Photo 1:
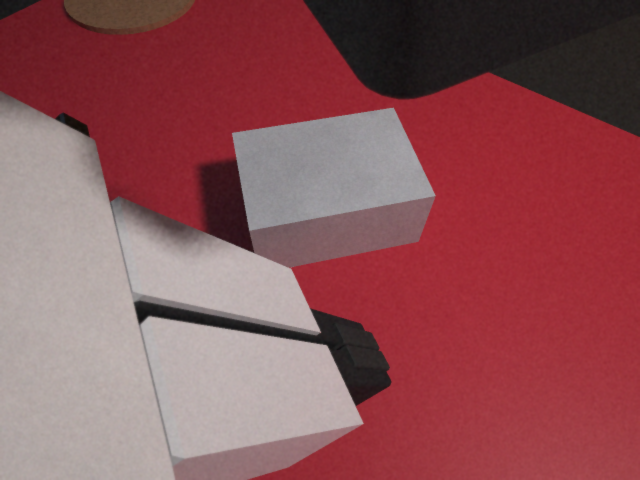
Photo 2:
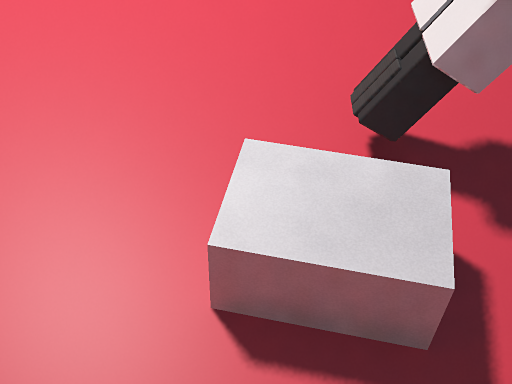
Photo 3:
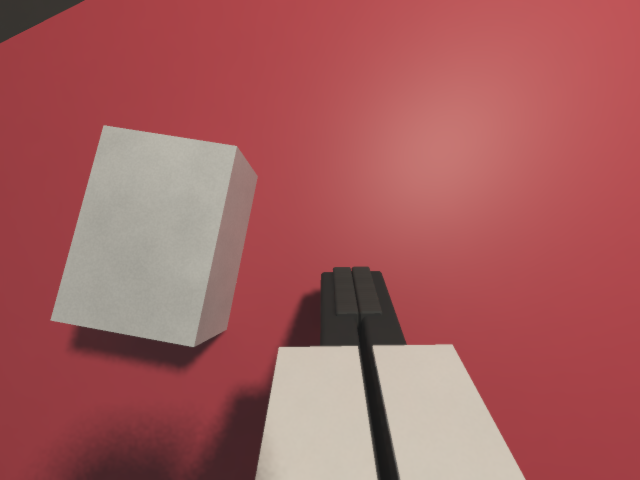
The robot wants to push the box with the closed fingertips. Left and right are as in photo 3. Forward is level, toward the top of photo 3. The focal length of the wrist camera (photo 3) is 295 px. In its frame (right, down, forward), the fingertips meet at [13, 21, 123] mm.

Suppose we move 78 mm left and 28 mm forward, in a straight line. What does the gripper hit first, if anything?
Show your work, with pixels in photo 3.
Path of the gripper's tip: [350, 291] to [170, 225]
Height above the table: 13 mm to 13 mm
After 40 mm, a finger hits the box at [229, 241].
Answer: The box
